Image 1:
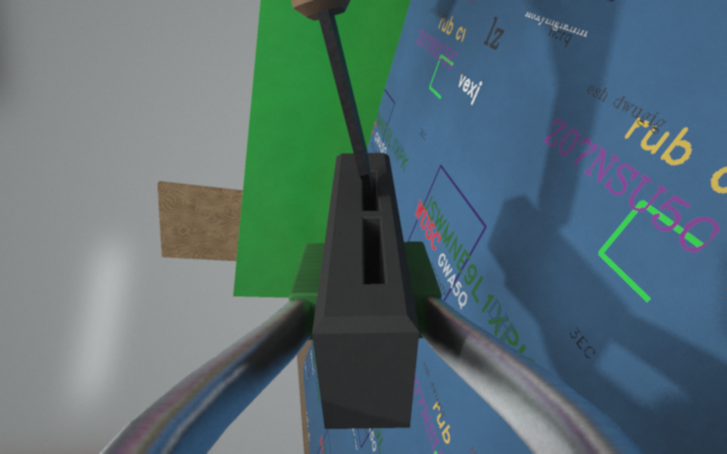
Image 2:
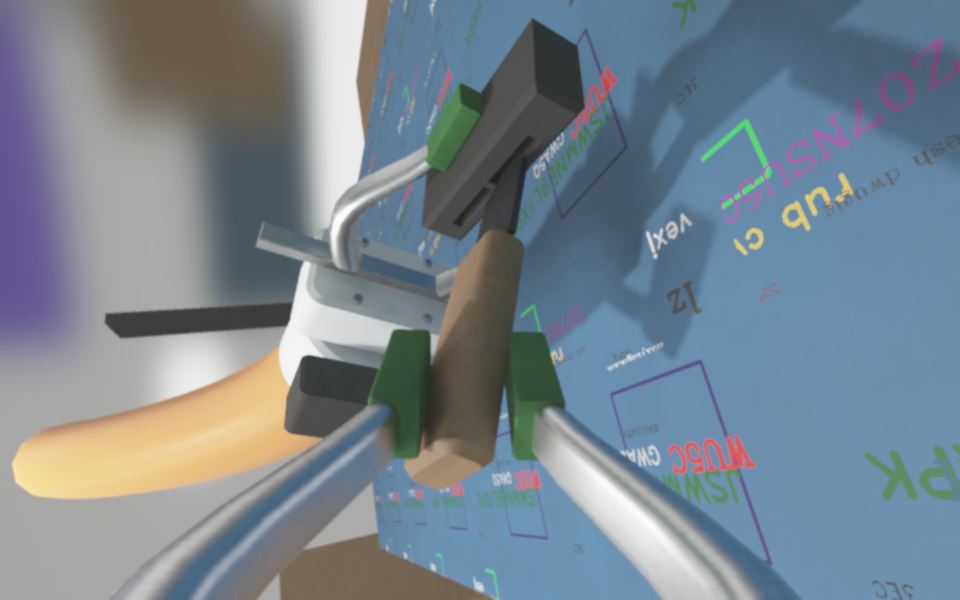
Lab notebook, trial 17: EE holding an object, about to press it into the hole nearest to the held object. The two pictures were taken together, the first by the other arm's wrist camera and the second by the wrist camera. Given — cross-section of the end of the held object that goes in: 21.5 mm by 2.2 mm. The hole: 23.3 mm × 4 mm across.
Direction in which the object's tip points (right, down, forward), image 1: [0.24, 0.87, 0.43]

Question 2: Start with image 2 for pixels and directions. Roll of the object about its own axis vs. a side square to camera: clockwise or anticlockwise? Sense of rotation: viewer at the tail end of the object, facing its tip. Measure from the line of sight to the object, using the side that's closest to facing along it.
Clockwise

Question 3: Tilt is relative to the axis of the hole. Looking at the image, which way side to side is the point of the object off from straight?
Right

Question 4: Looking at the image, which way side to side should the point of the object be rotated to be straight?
Left
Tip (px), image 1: (370, 190)
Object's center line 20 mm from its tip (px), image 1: (351, 114)
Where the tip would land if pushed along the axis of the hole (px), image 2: (509, 167)

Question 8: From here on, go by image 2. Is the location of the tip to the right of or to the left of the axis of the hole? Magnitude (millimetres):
1 mm left

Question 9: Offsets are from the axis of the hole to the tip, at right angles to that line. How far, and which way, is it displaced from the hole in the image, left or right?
1 mm left
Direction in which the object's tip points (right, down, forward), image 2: [0.16, -0.74, 0.66]
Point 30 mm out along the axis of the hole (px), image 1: (369, 70)

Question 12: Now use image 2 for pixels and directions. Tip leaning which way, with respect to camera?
Away from the camera.

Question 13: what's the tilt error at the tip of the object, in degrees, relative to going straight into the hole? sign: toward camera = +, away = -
-13°

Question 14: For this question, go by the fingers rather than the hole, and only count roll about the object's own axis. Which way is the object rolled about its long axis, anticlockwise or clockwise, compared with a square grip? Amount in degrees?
29° clockwise
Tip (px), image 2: (509, 168)
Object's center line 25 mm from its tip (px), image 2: (499, 216)
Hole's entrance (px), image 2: (512, 162)
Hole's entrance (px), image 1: (370, 188)

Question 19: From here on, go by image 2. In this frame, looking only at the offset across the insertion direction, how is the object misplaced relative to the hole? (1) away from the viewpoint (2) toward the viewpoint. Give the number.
1

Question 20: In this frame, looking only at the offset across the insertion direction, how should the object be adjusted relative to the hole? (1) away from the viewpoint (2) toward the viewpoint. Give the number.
2
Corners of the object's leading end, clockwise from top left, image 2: (514, 159), (516, 161), (504, 177), (501, 175)
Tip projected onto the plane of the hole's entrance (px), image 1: (370, 192)
